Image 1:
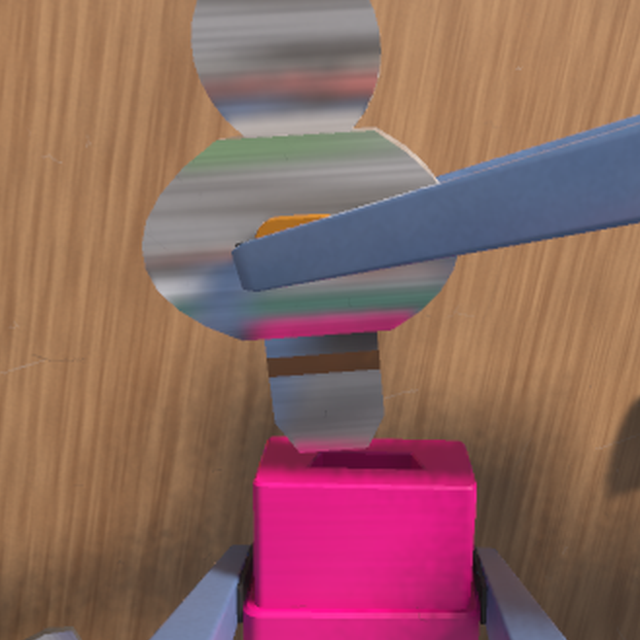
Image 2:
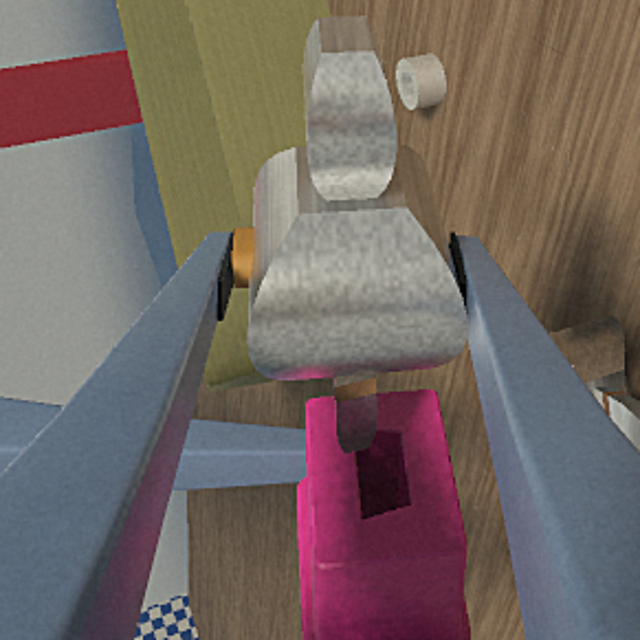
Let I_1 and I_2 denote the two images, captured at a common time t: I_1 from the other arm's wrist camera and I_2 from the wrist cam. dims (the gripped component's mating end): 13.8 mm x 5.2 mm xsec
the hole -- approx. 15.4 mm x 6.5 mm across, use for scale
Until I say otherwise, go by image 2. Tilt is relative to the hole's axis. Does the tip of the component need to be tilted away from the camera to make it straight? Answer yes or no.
yes

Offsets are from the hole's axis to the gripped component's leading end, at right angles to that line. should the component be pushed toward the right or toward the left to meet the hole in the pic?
toward the right

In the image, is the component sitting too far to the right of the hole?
No

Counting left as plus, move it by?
-3.7 mm

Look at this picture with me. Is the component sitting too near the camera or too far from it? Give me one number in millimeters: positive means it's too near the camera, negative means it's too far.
-3.8 mm

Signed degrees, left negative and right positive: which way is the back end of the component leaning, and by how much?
-2°

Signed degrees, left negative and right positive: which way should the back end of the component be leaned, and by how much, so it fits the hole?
+2°
